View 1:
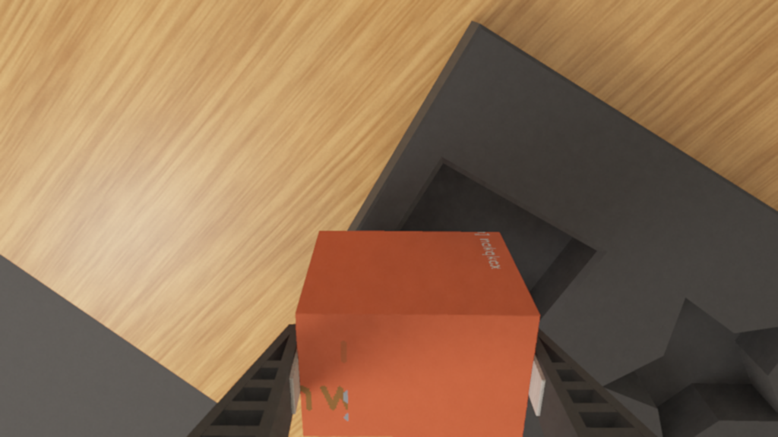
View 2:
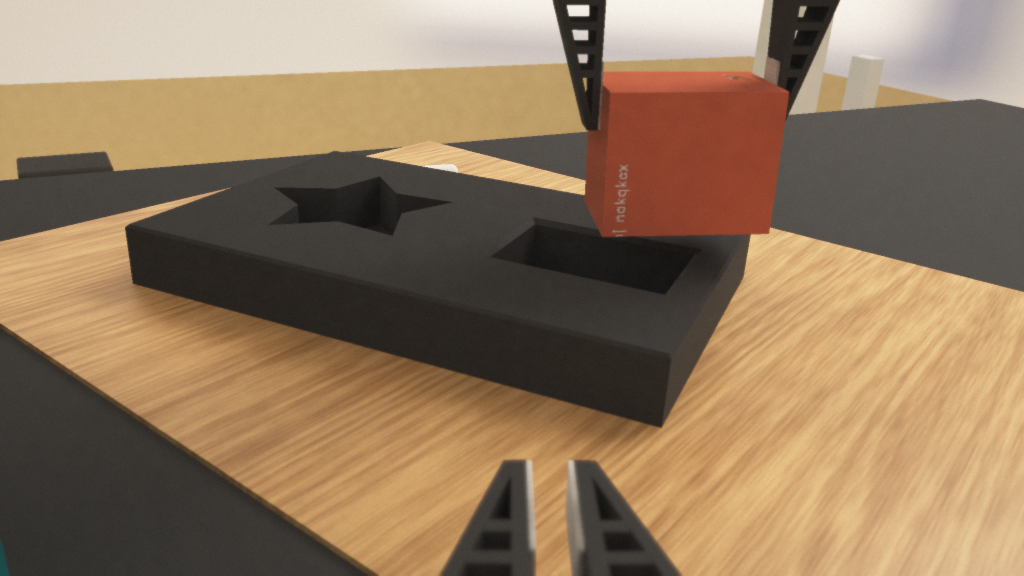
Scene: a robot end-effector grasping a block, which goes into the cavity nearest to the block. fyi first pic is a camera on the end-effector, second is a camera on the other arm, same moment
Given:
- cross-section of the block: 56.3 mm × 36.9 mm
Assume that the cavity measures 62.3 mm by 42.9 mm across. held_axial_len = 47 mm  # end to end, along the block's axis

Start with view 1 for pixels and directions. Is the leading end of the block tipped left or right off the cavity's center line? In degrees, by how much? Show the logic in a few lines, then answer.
Leading end at [407, 282]
30 mm back along its center line: [412, 337]
If it were straight, that would be at [407, 337]
The difference has a component of 4.2 px right
At about 3.65 px/mm, that's 4.2 / 3.65 = 1.2 mm
Its rear end leans asin(1.2 / 30) = 2° that way, so its leading end points left
So: Left, 2 degrees
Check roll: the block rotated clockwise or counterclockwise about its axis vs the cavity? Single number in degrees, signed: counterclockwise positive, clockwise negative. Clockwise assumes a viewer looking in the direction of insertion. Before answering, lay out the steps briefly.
Across its leading end, its midline runs from [321, 282] to [494, 283]
Matched to the cavity, that would run from [330, 244] to [479, 318]
So it's rolled about 29° counterclockwise
So: 29
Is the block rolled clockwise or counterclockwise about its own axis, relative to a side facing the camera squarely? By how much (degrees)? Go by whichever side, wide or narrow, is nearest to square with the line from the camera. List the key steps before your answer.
Across its leading end, its midline runs from [321, 282] to [494, 283]
Square to the camera, that would run from [321, 289] to [494, 276]
So it's rolled about 5° clockwise
So: Clockwise, 5 degrees
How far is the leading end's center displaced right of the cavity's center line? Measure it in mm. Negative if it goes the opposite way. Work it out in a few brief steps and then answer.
Leading end at [407, 282], cavity at [487, 260]
Gap along the axis ≈ 12.6 mm
Pushed straight in, it lands at [407, 264]
Its miss has a component of 79.3 px left
Scale that way ≈ 2.9 px/mm
Offset = 79.3 / 2.9 = 27.3 mm
So: -27.3
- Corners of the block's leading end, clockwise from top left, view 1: [319, 230], [499, 232], [489, 331], [323, 329]
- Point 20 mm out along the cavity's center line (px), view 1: [496, 290]
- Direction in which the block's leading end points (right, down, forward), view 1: [-0.01, -0.39, 0.92]
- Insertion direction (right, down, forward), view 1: [0.03, -0.39, 0.92]
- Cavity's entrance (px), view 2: [593, 252]
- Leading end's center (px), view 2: [672, 217]
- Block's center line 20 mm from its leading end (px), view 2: [677, 161]
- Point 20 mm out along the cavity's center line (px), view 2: [598, 197]
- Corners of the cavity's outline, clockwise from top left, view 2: [486, 254], [535, 219], [695, 250], [663, 292]
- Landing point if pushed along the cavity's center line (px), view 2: [667, 250]
